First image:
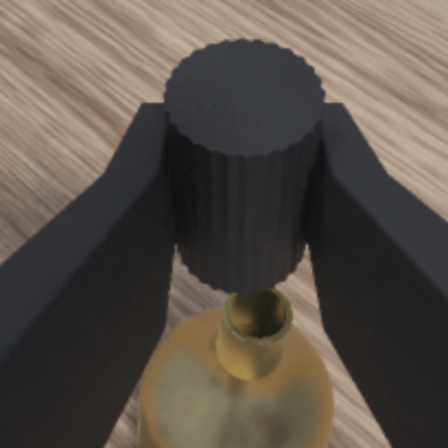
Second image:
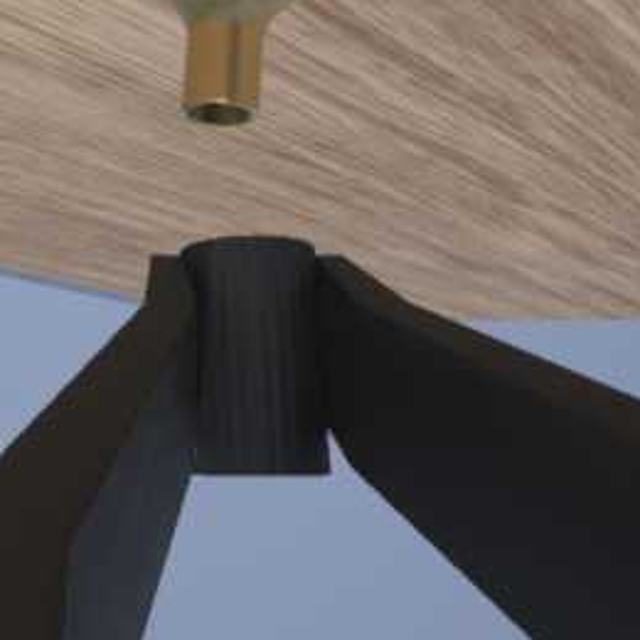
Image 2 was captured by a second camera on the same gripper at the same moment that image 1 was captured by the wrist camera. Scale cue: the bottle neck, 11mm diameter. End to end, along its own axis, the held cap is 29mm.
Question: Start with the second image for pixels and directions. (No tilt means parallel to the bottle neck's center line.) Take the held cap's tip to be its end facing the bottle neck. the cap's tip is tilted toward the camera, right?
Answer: no
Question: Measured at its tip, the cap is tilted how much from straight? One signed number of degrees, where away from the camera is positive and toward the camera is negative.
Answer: +2°
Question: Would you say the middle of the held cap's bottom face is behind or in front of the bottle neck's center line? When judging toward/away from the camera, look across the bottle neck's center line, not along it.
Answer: behind
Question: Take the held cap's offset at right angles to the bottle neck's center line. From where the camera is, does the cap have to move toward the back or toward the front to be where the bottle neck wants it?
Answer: front
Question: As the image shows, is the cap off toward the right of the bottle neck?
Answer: Yes
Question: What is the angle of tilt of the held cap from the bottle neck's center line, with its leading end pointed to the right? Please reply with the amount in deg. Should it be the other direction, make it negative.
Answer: -6
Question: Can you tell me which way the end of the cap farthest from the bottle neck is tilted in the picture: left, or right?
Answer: Right
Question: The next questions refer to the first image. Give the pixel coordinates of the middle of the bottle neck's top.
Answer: [258, 312]
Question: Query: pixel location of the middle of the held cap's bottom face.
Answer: [241, 236]
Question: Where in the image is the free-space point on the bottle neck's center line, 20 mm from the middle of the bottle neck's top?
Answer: [276, 237]
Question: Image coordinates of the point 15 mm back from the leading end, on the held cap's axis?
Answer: [242, 170]
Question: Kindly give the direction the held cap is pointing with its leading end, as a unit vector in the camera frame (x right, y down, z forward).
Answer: [0.00, 0.66, 0.75]
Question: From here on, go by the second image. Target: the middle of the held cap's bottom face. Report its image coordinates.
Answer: [246, 251]
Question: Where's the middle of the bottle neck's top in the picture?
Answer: [219, 114]
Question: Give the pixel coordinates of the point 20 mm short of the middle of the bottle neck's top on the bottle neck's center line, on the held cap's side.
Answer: [210, 253]
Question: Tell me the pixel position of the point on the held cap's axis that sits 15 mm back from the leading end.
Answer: [251, 363]
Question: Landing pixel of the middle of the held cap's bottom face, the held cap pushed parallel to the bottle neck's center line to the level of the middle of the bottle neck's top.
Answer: [253, 118]
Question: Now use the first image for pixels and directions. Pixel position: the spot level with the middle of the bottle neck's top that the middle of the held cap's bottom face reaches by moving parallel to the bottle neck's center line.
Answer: [227, 308]
